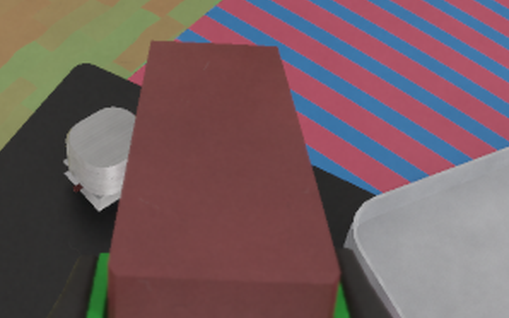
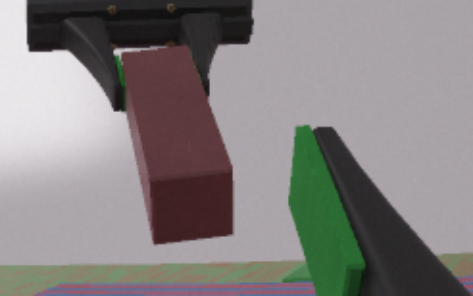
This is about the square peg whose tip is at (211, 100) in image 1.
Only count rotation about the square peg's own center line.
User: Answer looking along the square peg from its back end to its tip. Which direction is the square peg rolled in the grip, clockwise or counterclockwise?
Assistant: Clockwise

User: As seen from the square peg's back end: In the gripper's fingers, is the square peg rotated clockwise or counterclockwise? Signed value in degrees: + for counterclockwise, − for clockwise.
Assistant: -4.5

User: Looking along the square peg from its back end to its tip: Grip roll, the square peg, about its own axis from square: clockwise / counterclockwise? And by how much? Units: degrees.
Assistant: 4.5 degrees clockwise

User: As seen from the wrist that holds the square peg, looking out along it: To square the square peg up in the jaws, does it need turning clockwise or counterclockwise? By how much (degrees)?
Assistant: 4.5 degrees counterclockwise

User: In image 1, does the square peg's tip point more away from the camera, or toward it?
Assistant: Away
